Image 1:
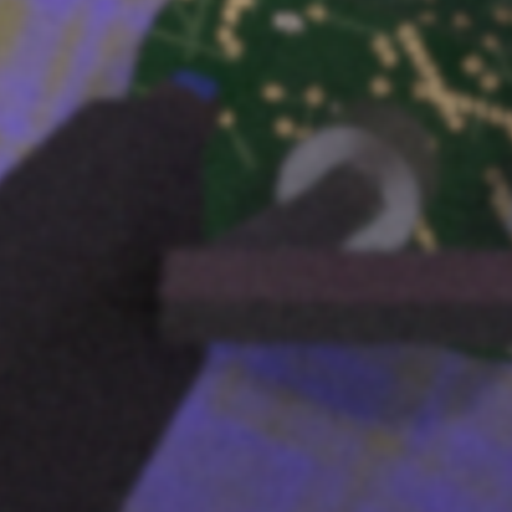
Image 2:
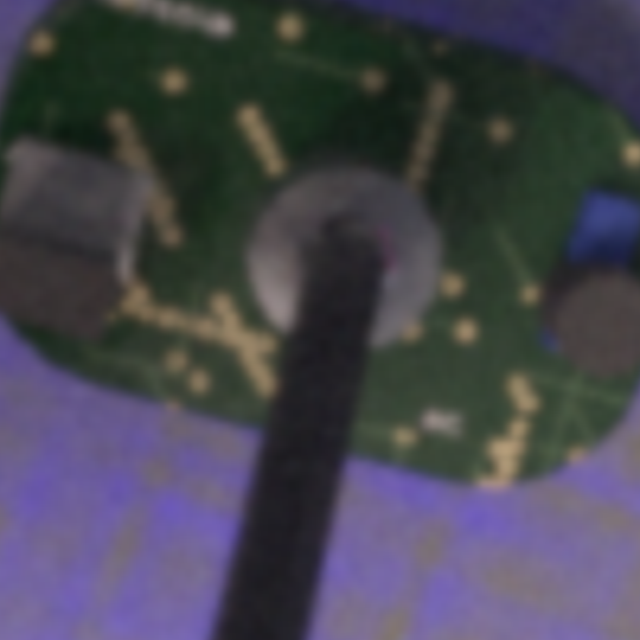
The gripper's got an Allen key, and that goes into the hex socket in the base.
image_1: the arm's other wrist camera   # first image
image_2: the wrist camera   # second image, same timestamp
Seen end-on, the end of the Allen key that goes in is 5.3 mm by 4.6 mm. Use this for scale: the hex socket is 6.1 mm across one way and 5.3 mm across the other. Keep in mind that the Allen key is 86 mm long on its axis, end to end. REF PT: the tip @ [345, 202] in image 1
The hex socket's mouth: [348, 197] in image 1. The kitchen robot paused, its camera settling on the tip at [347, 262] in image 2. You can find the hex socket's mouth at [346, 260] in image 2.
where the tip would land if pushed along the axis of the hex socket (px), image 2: [345, 259]
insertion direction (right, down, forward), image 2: [-0.03, -0.19, 0.98]
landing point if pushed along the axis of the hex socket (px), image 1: [348, 198]
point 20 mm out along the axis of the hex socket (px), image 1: [274, 291]
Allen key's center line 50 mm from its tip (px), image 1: [285, 246]

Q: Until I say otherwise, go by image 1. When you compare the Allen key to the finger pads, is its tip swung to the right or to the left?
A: left
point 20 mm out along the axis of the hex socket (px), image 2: [379, 327]
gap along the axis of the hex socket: 1.0 mm

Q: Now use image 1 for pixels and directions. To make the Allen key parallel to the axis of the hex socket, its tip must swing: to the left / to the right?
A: right

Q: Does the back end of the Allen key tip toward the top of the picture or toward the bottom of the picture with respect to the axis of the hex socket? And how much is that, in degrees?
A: up, 18 degrees

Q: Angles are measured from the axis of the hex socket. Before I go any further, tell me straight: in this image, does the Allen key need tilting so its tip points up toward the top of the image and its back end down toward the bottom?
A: Yes

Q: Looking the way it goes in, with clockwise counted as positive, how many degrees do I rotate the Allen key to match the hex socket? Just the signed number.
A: +16
